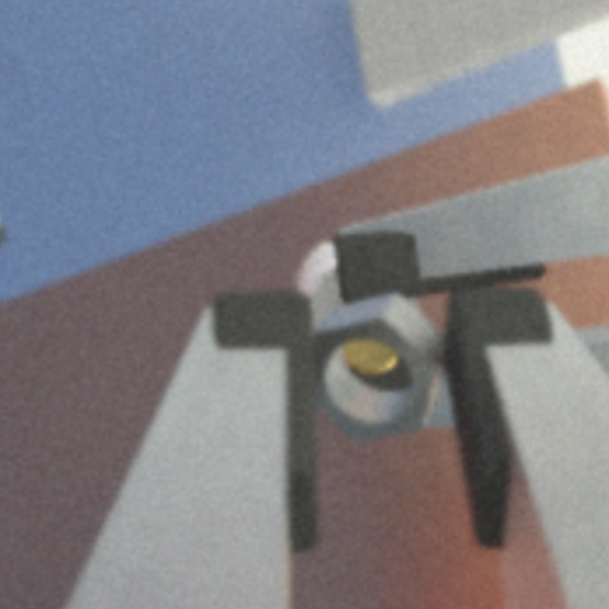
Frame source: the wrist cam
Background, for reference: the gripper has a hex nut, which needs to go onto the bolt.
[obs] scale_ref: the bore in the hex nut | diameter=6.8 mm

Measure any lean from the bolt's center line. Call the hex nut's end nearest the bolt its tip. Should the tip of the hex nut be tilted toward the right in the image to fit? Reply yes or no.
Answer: no
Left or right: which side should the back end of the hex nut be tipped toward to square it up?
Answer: Right
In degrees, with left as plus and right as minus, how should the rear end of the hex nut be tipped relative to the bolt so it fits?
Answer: -17°
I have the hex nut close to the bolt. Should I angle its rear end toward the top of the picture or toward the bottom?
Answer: Top
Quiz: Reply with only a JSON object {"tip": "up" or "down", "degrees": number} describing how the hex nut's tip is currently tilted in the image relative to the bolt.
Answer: {"tip": "up", "degrees": 18}
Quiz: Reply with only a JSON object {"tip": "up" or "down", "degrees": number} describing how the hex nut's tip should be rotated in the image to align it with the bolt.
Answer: {"tip": "down", "degrees": 18}
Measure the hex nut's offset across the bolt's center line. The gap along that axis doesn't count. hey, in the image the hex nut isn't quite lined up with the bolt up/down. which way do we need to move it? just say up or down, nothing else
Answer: down
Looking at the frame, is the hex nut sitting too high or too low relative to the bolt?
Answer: Too high
